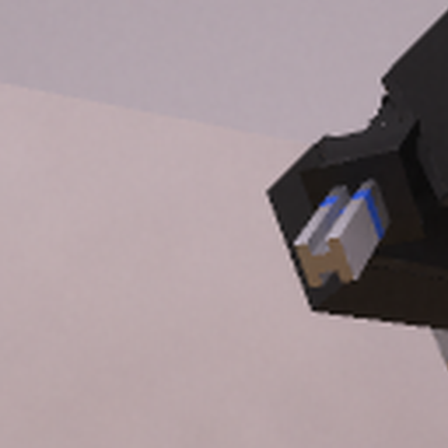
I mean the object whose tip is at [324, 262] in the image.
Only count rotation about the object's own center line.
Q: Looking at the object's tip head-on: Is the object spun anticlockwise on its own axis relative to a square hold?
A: no

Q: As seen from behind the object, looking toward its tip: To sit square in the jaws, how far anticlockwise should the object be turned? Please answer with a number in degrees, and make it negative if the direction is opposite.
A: -29

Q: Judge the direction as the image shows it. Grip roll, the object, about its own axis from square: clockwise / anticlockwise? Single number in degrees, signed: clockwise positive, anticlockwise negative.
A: 29
